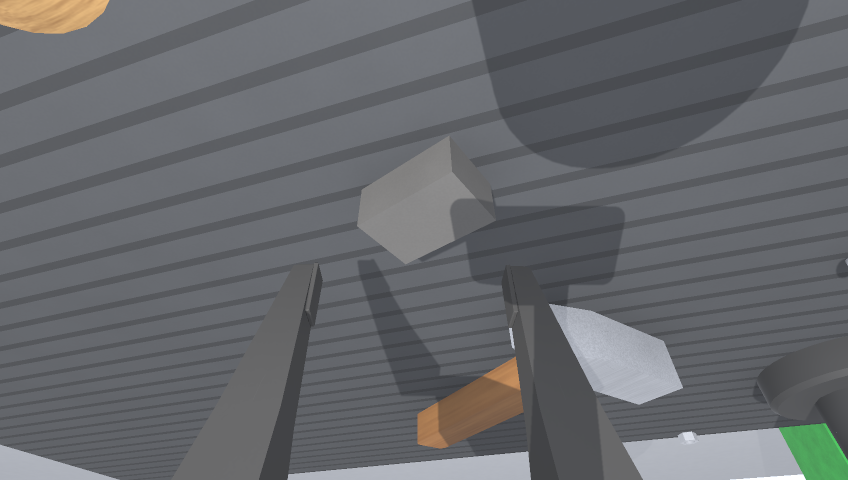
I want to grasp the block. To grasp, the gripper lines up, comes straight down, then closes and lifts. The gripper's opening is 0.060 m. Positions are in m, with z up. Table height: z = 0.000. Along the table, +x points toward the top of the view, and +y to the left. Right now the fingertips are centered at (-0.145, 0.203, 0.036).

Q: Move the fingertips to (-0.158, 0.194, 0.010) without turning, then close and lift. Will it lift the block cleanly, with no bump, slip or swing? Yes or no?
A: No

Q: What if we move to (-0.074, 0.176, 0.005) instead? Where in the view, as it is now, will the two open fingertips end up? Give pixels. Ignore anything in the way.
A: (395, 3) and (629, 9)

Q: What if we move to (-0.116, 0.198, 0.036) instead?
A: (318, 206) and (534, 209)

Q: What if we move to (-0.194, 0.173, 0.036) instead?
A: (414, 342) and (559, 343)

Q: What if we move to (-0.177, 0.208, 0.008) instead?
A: (331, 265) and (471, 266)
